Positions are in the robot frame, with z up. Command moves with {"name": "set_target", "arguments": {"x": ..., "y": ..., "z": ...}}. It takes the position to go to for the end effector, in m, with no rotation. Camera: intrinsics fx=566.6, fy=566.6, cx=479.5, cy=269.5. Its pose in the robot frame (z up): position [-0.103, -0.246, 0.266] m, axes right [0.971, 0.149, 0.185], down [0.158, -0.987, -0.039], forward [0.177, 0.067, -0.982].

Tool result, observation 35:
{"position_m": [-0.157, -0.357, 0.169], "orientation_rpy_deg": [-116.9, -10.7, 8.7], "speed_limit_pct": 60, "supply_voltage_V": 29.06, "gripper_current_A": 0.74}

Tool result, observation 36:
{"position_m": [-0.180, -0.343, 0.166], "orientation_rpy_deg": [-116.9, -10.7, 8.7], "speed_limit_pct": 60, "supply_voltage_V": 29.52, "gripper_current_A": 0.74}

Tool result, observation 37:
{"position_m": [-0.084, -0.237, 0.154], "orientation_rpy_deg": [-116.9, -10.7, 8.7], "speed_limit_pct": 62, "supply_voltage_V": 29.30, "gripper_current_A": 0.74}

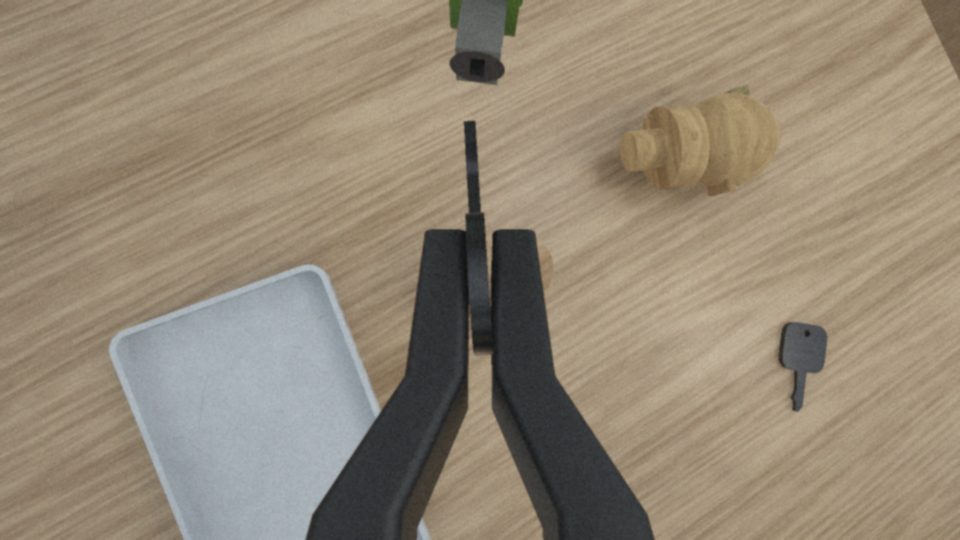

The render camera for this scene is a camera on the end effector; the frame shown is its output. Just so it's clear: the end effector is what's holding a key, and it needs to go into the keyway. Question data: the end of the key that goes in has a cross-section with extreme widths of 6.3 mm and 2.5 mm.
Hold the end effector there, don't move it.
{"name": "set_target", "arguments": {"x": -0.084, "y": -0.237, "z": 0.154}}

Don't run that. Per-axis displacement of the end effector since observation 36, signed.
[0.096, 0.106, -0.012]
